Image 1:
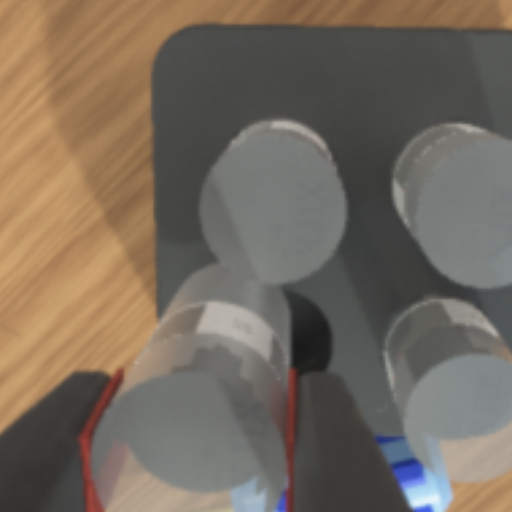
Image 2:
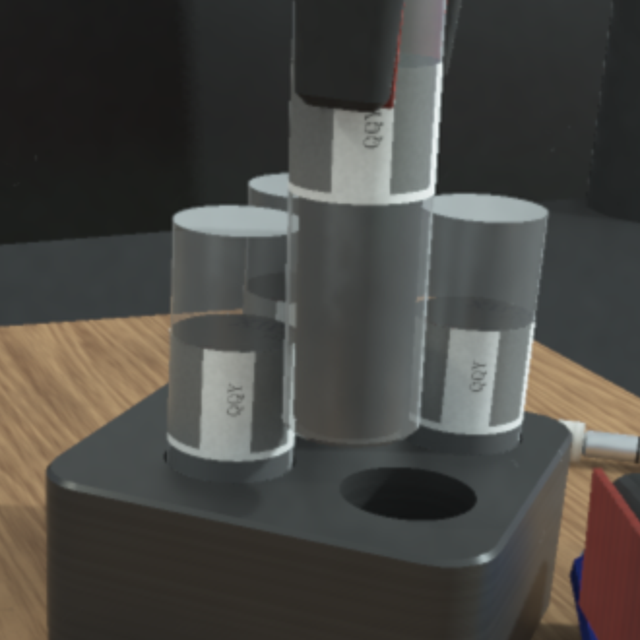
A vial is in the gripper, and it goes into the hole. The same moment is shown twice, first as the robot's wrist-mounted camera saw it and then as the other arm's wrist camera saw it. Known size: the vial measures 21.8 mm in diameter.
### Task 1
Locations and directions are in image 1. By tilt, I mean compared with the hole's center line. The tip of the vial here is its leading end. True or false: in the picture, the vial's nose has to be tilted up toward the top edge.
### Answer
True
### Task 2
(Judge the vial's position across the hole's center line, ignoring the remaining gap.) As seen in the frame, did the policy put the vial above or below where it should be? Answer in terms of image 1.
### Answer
Above
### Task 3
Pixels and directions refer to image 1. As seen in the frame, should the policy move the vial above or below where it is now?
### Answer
Below
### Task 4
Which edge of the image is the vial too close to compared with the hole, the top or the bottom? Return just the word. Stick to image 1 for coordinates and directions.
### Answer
top
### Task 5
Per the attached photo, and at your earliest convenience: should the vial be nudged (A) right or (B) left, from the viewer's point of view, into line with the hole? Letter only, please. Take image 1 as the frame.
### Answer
A
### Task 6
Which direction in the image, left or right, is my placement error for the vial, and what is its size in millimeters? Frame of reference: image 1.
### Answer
Left, 8.0 mm
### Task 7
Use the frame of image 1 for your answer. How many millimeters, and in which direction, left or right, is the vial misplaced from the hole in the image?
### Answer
8.0 mm, left
